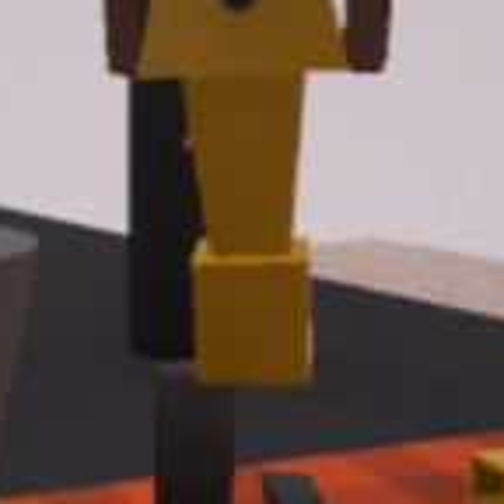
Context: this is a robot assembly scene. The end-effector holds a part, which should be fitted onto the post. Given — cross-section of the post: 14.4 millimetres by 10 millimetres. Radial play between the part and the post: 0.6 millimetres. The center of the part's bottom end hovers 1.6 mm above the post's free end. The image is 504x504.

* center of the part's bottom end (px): [255, 369]
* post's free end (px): [194, 367]
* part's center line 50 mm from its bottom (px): [245, 96]
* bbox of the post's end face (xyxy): [154, 360, 236, 374]
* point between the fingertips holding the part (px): [244, 72]
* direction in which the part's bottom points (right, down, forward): [0.06, 0.93, 0.36]
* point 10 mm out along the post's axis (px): [195, 315]
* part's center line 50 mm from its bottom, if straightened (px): [262, 91]
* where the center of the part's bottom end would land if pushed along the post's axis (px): [255, 377]

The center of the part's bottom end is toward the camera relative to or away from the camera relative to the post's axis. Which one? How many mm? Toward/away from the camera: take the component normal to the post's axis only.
Unclear from this view: somewhere between 12 mm toward and 0 mm. I'd look again from closer, or from another side.

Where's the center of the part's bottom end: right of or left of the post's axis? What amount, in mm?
right, 11 mm

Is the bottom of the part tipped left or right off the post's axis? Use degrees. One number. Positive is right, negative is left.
3.5

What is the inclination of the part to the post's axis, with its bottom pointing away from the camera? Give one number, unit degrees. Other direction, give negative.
7.7

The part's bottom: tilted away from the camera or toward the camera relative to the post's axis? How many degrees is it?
away, 7.7°

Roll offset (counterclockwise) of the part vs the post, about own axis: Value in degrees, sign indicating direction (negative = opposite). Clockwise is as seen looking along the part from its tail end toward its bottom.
-12.1
